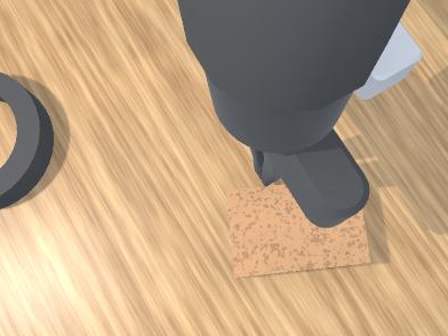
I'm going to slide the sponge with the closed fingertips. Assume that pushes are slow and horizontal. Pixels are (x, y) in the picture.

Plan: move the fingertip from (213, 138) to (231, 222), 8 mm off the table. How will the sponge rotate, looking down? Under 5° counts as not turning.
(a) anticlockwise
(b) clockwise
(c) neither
a
